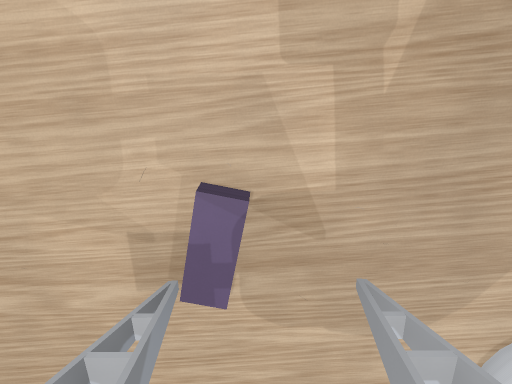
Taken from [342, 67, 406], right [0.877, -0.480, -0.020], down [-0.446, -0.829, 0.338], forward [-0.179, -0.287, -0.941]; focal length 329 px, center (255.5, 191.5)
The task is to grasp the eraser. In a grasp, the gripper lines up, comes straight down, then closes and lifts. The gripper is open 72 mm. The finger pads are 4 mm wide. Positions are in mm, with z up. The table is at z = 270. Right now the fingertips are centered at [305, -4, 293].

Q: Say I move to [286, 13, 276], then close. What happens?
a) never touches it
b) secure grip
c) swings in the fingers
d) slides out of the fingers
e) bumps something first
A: b

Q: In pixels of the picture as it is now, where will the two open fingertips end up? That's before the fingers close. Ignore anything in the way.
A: [132, 249] and [291, 247]

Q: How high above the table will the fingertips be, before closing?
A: 6 mm

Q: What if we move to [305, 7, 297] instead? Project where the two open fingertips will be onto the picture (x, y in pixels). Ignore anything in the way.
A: [160, 269] and [347, 267]

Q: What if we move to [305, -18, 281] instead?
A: [200, 290] and [360, 289]

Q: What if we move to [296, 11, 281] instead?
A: [147, 249] and [314, 247]

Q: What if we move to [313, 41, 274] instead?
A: [146, 168] and [318, 165]

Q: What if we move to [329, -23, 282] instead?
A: [252, 280] and [416, 278]

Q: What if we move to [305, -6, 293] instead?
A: [181, 288] and [358, 287]
